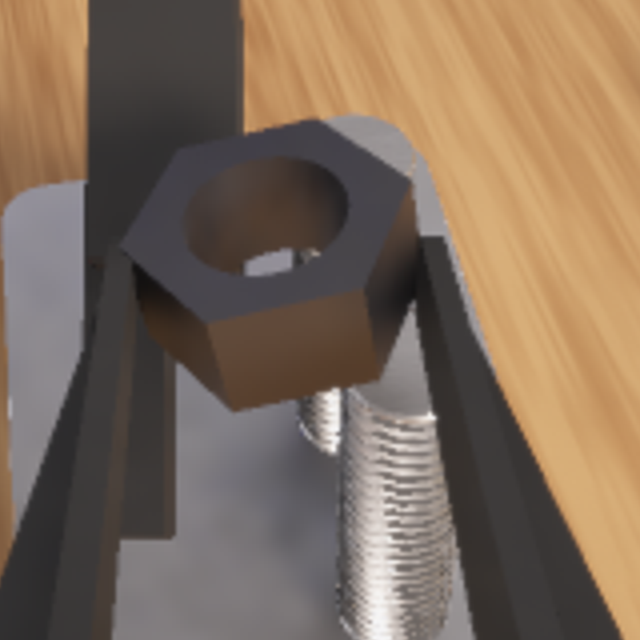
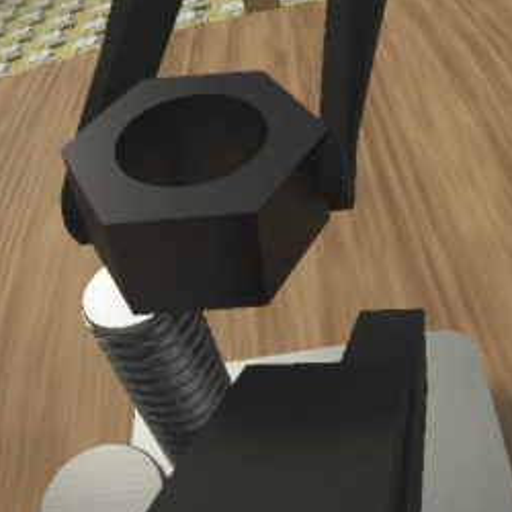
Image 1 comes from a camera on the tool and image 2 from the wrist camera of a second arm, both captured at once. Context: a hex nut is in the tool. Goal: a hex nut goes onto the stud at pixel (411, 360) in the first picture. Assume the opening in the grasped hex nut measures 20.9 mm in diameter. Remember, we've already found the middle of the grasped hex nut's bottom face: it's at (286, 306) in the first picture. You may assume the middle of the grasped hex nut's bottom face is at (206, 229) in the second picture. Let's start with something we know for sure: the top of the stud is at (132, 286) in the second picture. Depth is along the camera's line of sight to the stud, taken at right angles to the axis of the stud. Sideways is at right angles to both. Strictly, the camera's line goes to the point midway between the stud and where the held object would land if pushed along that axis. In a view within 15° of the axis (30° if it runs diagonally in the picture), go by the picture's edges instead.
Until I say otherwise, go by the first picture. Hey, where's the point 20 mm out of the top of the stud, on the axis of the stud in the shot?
(418, 265)
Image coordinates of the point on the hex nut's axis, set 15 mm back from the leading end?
(267, 225)
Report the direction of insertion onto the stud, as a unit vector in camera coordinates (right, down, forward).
[0.08, 0.66, 0.75]
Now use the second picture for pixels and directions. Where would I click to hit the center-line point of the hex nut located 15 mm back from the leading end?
(192, 148)
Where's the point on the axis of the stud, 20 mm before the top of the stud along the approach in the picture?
(90, 189)
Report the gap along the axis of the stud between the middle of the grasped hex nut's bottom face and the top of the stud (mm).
11.3 mm
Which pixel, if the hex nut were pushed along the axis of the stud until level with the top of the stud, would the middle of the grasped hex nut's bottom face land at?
(224, 284)
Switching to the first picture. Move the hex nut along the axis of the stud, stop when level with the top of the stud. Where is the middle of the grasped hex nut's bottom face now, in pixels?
(288, 357)
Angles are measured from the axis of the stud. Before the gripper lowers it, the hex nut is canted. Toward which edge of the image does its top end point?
Left
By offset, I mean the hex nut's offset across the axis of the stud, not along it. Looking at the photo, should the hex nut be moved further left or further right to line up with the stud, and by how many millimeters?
Further right, 16.7 mm
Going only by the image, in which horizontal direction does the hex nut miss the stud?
Leftward
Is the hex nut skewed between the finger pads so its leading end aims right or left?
right
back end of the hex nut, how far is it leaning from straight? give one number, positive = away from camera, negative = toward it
+3.4°
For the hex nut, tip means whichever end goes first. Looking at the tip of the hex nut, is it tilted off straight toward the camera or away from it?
Toward
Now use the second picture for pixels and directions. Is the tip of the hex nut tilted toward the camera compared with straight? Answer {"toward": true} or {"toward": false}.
{"toward": false}
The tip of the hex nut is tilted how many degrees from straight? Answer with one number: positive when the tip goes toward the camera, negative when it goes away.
-7.2°
